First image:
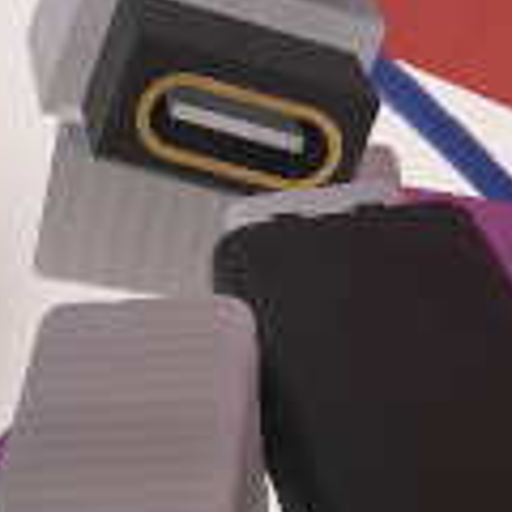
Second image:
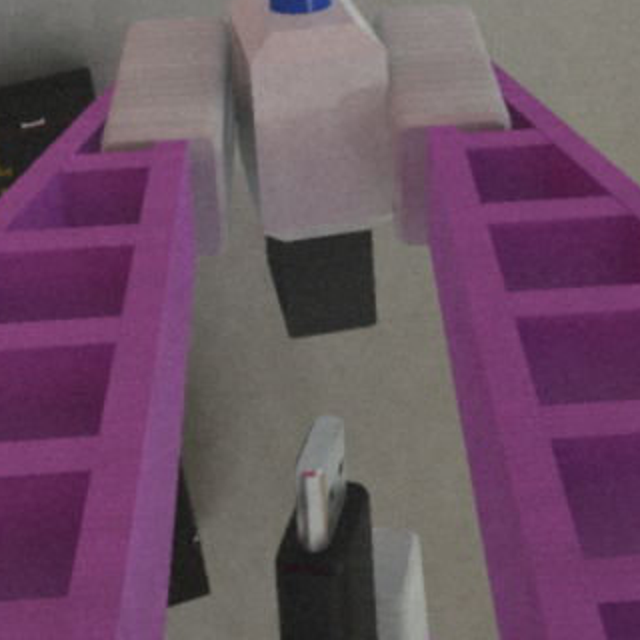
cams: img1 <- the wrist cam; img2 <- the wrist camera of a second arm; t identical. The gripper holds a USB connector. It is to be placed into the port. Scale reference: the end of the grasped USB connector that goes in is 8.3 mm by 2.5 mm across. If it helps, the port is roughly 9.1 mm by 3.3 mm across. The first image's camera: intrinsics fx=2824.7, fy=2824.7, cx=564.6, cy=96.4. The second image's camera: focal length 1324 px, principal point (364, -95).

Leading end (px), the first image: (315, 211)
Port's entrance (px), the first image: (240, 133)
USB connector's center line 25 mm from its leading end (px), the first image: (437, 461)
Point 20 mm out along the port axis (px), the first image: (301, 296)
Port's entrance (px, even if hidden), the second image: (319, 295)
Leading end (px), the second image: (318, 442)
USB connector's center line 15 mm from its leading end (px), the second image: (328, 607)
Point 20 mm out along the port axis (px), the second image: (334, 516)
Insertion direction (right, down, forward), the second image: [-0.05, -0.98, -0.21]
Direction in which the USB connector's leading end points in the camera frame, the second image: [-0.05, -0.98, -0.19]
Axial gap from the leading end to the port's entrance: 12 mm
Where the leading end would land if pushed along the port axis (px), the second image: (309, 307)
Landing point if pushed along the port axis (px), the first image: (278, 121)
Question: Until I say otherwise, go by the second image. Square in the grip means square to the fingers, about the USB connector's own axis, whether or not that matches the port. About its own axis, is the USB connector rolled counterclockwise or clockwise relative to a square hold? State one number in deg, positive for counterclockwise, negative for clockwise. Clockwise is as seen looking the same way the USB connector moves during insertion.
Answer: 0.0
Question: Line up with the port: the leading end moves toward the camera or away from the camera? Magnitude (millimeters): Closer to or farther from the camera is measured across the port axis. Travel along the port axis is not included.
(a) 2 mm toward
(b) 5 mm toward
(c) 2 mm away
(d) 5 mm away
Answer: c
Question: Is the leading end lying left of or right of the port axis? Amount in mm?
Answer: Left, 1 mm
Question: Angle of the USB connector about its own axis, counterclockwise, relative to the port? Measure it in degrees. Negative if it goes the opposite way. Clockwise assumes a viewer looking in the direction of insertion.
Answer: +23.4
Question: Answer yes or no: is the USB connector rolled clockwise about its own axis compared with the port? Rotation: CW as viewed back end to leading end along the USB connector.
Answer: No
